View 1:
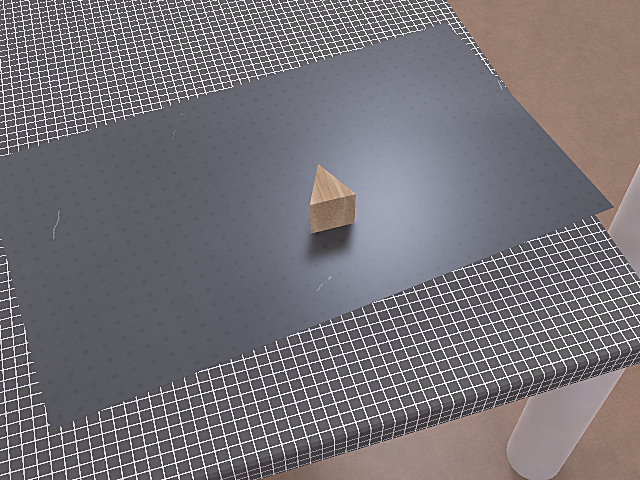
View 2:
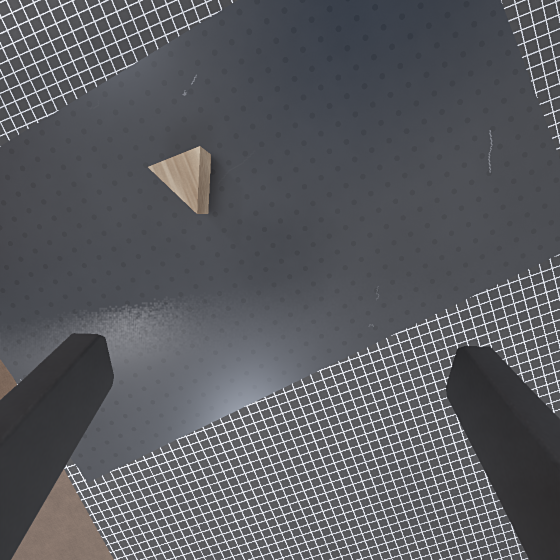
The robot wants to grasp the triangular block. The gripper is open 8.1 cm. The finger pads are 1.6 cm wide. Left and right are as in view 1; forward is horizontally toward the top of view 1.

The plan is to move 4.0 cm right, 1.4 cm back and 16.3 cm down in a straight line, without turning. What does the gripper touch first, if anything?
Nothing
